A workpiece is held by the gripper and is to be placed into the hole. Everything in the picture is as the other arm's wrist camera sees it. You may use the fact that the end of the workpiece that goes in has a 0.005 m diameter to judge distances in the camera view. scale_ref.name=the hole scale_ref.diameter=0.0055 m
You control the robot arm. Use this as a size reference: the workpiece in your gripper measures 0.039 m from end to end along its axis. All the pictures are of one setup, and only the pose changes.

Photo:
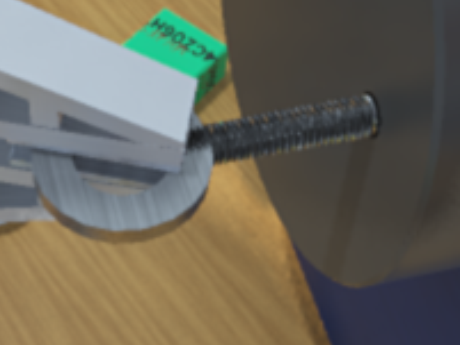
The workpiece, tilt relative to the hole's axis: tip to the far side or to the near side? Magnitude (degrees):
0°
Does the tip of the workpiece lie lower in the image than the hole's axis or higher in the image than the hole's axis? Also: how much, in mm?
0 mm

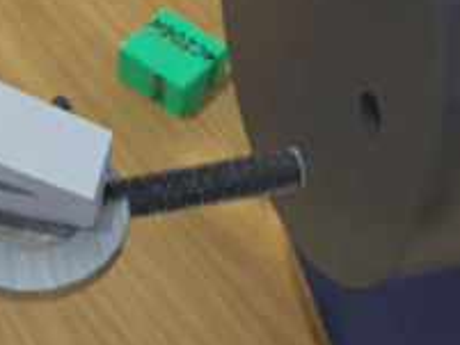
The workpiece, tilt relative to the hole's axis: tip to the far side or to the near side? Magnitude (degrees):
near side, 1°
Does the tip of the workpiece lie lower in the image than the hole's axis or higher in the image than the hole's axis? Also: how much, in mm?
lower, 4 mm

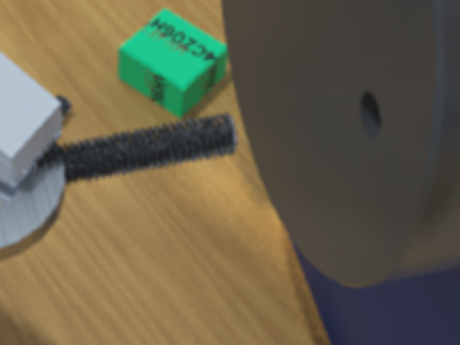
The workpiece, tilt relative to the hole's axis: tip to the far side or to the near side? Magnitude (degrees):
0°
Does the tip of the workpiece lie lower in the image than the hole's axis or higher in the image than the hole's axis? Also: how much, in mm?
higher, 1 mm

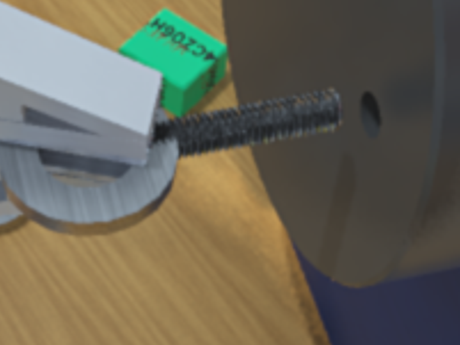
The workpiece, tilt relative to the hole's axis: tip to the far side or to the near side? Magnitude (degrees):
0°
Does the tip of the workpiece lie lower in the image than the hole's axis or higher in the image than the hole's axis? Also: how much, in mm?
higher, 1 mm

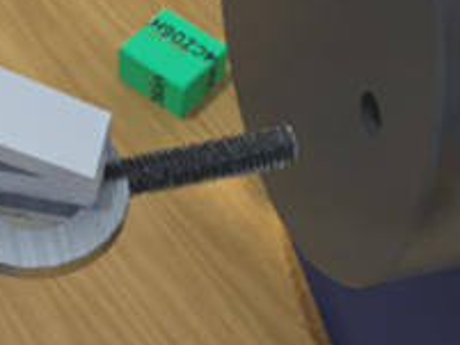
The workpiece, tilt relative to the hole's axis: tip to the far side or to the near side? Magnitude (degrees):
near side, 1°
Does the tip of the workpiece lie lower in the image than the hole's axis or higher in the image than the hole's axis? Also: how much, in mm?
lower, 2 mm

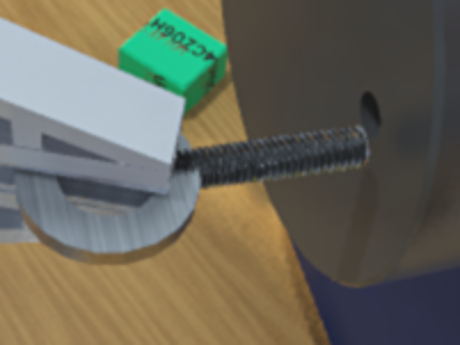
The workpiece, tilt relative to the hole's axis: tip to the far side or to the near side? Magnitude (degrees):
0°
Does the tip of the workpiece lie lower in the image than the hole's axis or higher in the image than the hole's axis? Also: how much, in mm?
lower, 3 mm

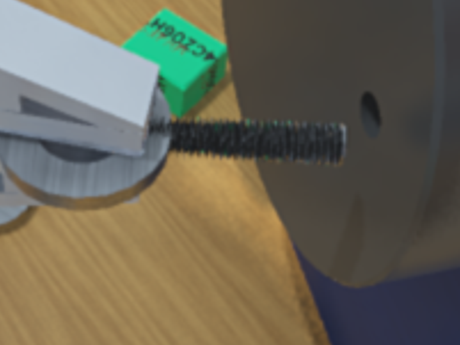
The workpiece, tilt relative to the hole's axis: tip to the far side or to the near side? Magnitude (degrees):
near side, 11°
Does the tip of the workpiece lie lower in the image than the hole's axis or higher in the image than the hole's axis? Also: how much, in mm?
lower, 3 mm

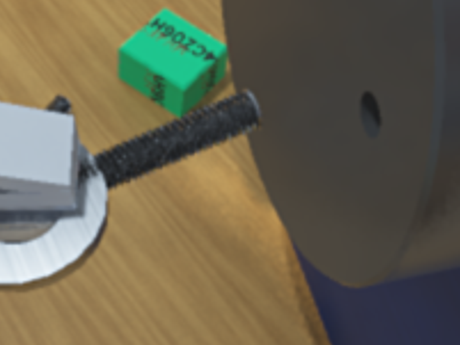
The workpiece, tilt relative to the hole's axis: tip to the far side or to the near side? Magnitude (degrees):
near side, 1°
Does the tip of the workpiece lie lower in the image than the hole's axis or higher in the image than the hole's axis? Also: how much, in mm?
higher, 3 mm
